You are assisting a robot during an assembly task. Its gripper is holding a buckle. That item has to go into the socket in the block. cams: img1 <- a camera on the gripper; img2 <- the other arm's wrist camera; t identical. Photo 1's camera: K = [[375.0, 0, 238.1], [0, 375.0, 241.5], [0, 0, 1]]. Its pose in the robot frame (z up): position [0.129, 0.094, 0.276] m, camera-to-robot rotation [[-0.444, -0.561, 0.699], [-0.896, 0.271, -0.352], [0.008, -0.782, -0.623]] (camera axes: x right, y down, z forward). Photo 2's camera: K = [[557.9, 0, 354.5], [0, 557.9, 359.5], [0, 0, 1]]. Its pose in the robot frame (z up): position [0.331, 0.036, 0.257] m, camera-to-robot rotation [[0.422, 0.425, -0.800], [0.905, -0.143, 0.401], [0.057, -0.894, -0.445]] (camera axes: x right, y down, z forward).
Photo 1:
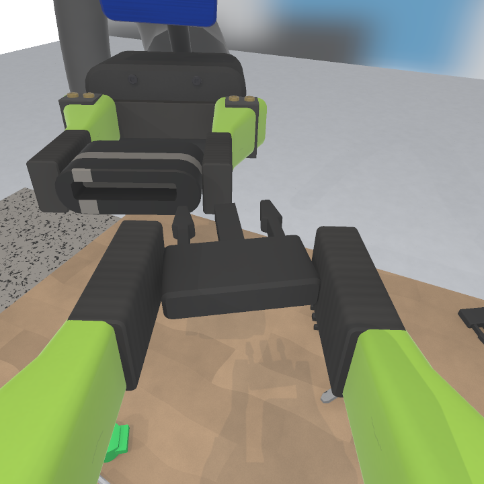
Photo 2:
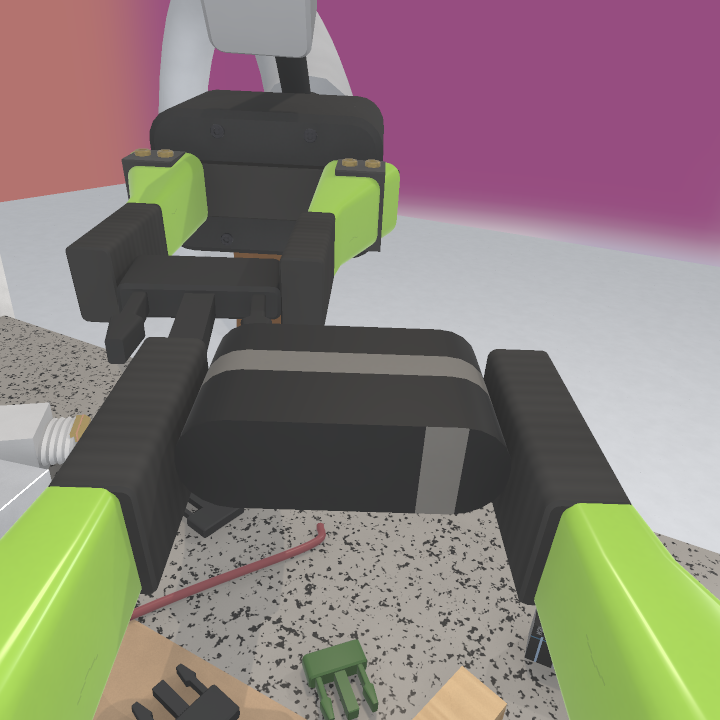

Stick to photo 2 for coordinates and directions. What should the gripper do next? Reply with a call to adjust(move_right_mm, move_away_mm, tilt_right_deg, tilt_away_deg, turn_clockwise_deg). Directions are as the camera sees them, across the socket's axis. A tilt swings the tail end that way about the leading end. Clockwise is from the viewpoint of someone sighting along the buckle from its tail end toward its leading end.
adjust(32.1, -12.2, 6, -3, 2)
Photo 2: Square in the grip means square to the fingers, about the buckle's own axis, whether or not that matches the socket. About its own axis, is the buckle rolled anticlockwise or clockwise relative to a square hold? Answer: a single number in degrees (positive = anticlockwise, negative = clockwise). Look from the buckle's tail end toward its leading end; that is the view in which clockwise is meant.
2.0
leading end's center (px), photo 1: (224, 210)
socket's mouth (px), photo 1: (124, 191)
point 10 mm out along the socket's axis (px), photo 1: (117, 205)
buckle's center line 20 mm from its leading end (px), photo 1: (231, 244)
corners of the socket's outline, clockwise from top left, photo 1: (69, 181), (176, 183), (177, 201), (74, 199)
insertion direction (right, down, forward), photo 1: [-0.02, -0.55, 0.84]
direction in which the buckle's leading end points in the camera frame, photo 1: [-0.13, -0.56, 0.82]
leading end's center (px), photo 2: (185, 352)
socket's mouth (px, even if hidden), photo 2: (353, 361)
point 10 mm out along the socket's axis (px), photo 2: (353, 335)
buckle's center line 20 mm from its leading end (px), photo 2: (198, 309)
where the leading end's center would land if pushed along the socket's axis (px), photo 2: (177, 369)
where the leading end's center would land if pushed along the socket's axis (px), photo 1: (224, 201)
